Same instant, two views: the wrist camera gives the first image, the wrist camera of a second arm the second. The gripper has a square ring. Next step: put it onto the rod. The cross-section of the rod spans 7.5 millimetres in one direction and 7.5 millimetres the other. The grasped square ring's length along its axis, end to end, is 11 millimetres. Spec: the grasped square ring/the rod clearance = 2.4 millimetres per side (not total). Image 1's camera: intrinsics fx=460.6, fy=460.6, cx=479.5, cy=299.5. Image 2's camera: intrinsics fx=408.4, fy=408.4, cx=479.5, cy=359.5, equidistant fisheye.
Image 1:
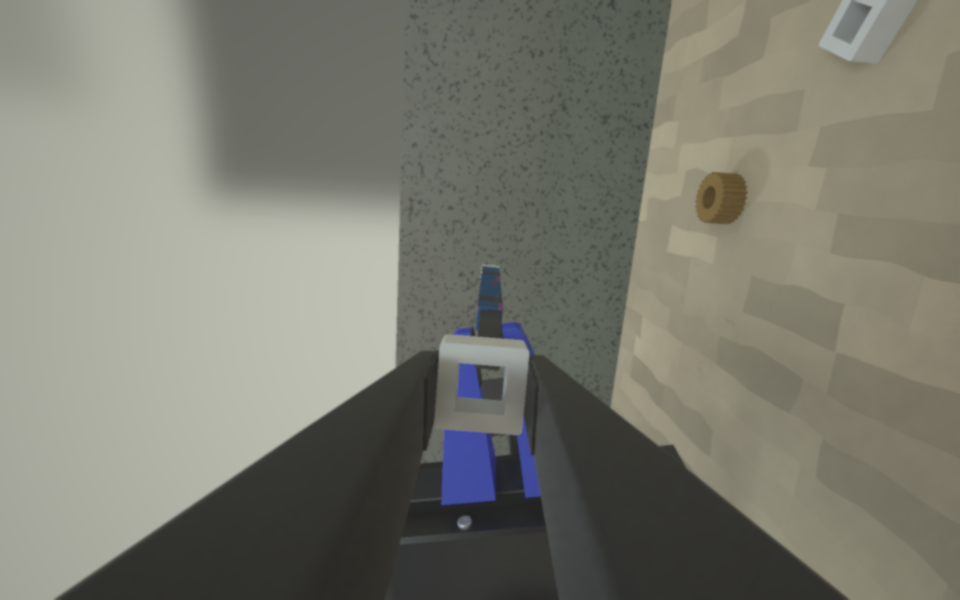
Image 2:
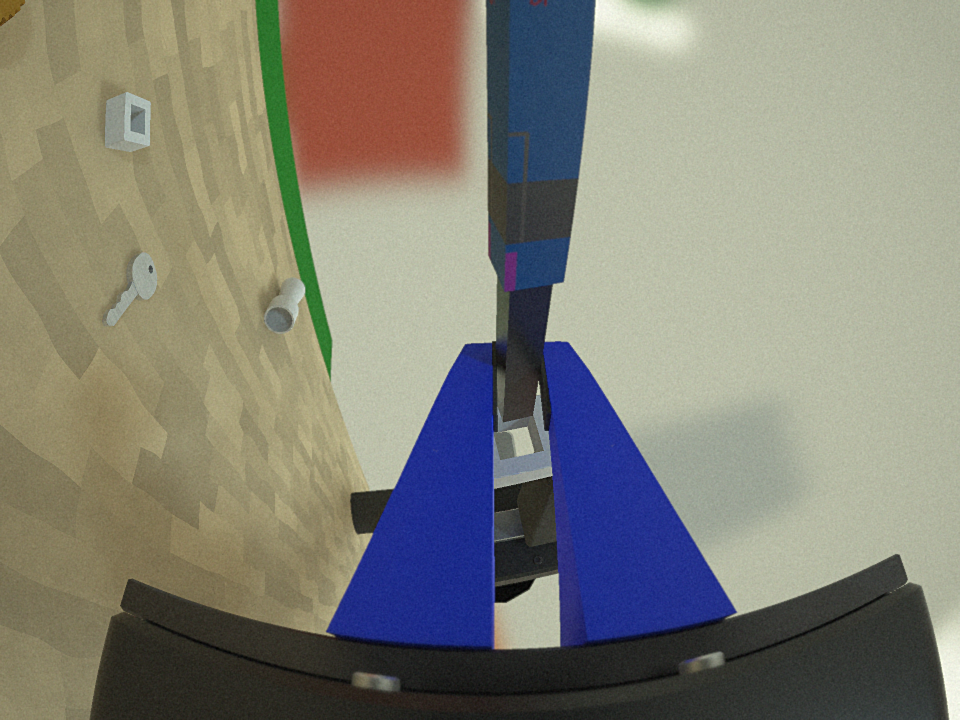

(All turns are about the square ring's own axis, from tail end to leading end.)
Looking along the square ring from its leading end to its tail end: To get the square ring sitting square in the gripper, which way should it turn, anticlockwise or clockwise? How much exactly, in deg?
2° clockwise
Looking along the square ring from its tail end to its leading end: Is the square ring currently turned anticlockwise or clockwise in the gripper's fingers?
clockwise
